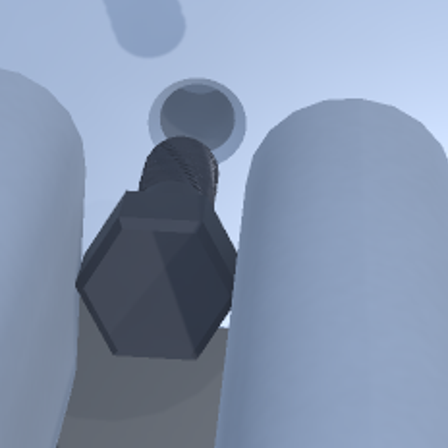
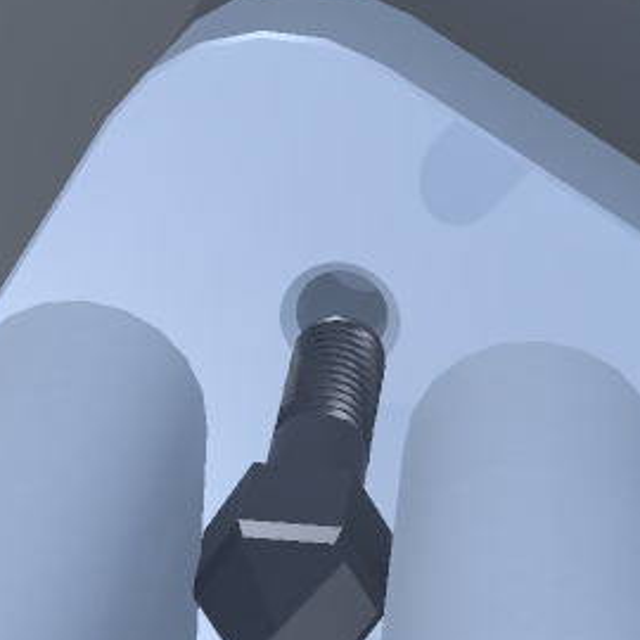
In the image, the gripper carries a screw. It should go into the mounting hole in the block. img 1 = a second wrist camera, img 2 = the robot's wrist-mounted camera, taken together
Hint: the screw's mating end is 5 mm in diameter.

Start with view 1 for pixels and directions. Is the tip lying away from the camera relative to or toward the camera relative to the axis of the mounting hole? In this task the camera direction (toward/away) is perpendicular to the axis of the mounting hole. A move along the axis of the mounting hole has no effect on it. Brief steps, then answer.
View 1: tip at (181, 170), mounting hole at (197, 123)
View 2: tip at (340, 353), mounting hole at (339, 319)
Let g be the gap along the axis, d the offset away from view 1's camera, and s the offset to the right in view 1
s ≈ -0.9 mm
In view 1 it looks 3.1 mm out along the axis: 0.41 g + 0.91 d + 0.01 s = 3.1
In view 2 it looks 1.7 mm out along the axis: 0.39 g - 0.88 d + 0.26 s = 1.7
Solving: g = 6.3 mm, d = 0.6 mm
So: Away
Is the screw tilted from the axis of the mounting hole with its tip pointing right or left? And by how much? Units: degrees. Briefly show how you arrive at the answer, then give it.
Tip at (181, 170)
20 mm back along its center line: (158, 284)
If it were straight, that would be at (171, 333)
The difference has a component of 15.2 px left
At about 18.51 px/mm, that's 15.2 / 18.51 = 0.8 mm
Its rear end leans asin(0.8 / 20) = 2° that way, so its tip points right
So: 2° right
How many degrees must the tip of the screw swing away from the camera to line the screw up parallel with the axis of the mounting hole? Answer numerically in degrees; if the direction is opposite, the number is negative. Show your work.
If it were straight, the screw would be seen about 26° from end-on
It's seen about 18° from end-on
Its rear end leans 26 - 18 = 8° toward the camera, so its tip points away from the camera
So: -8
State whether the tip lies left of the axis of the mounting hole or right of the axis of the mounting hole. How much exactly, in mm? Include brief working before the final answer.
Tip at (181, 170), mounting hole at (197, 123)
Gap along the axis ≈ 6.3 mm
Pushed straight in, it lands at (184, 131)
Its miss has a component of 12.8 px left
Scale that way ≈ 14.41 px/mm
Offset = 12.8 / 14.41 = 0.9 mm
So: 0.9 mm left
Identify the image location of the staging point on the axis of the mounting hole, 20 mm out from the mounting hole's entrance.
(190, 266)
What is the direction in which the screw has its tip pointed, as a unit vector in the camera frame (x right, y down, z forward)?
[0.04, -0.14, 0.99]
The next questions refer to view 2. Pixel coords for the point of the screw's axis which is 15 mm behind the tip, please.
(305, 521)
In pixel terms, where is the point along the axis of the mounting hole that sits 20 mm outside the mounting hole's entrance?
(278, 477)
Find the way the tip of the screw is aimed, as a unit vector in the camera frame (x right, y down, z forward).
[0.09, -0.40, 0.91]
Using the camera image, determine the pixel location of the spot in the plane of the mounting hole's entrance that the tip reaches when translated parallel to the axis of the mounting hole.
(356, 310)
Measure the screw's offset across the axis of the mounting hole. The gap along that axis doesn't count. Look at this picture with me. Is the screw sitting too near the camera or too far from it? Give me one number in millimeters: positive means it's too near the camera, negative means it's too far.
+0.9 mm
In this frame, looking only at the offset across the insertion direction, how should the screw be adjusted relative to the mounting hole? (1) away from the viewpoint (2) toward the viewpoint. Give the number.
1
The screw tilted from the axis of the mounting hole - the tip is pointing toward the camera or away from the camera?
Toward
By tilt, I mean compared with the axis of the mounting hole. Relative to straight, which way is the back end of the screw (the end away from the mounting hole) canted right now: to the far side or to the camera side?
Far side
